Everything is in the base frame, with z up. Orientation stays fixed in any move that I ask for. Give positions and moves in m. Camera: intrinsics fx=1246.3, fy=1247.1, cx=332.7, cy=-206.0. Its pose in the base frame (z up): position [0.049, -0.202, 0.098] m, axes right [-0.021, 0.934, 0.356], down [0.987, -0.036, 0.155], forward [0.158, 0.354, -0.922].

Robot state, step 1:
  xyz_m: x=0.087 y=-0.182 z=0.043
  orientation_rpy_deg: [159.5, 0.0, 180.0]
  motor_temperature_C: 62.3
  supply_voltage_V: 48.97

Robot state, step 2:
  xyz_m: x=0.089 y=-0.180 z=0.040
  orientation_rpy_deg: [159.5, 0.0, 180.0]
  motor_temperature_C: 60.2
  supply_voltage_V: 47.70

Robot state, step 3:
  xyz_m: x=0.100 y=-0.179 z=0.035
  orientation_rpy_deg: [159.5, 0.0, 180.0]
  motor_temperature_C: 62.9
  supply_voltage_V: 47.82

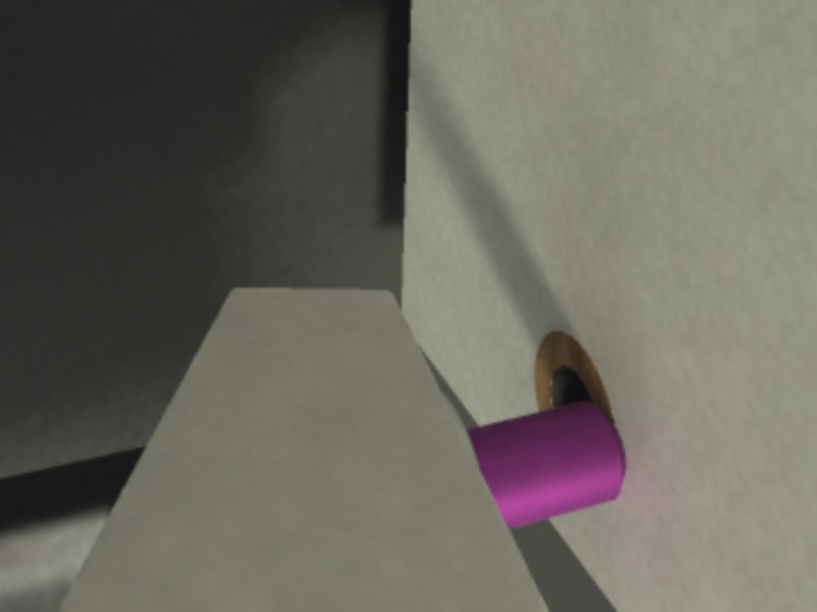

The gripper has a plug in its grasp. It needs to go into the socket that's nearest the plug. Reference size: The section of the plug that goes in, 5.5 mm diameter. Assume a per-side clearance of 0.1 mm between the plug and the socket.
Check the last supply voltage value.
47.82 V

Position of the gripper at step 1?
x=0.087 y=-0.182 z=0.043

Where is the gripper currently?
x=0.100 y=-0.179 z=0.035
